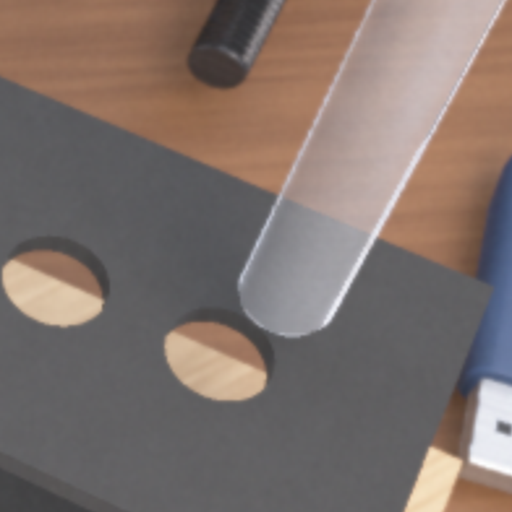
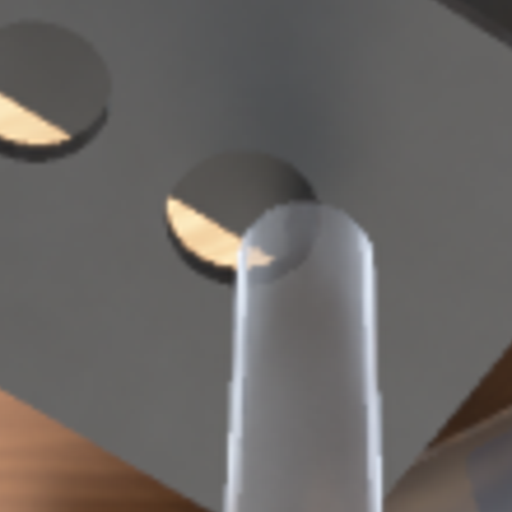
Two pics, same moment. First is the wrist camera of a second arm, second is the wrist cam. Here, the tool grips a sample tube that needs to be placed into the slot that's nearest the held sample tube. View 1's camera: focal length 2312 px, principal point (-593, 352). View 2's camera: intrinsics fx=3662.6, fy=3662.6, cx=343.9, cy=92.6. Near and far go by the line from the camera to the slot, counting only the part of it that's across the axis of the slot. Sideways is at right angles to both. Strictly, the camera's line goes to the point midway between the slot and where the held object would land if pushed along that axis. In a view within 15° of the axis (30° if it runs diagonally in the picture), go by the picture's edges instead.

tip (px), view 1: (283, 301)
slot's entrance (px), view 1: (220, 353)
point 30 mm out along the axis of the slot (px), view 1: (328, 174)
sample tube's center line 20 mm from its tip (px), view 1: (352, 167)
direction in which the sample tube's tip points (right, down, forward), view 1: [0.02, 0.56, 0.83]
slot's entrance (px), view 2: (243, 219)
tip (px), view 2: (305, 258)
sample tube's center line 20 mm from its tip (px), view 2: (304, 398)
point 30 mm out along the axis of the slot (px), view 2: (242, 456)
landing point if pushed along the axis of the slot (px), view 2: (303, 205)
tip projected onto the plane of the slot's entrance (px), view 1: (258, 341)

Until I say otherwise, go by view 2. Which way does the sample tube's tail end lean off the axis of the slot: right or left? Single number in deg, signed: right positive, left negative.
-1

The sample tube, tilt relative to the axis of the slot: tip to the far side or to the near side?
far side

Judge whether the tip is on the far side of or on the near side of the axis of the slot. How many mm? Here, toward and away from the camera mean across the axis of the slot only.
near side, 1.0 mm

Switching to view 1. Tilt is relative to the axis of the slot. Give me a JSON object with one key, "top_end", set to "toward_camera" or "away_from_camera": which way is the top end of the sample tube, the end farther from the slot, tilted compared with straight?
{"top_end": "away_from_camera"}

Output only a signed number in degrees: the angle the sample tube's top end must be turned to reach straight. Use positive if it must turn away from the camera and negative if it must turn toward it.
-2

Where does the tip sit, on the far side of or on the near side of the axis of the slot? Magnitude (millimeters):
far side, 3.4 mm
